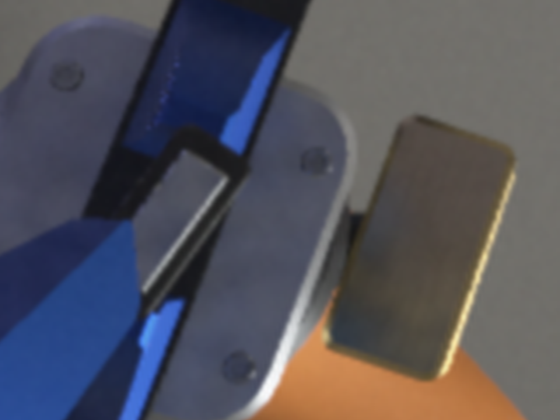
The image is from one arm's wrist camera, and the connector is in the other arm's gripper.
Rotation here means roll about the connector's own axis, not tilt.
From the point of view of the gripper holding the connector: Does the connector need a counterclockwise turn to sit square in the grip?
No

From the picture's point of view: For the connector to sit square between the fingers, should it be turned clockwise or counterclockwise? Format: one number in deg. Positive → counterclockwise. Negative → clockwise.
15.0

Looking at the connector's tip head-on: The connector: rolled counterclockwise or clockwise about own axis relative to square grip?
Clockwise
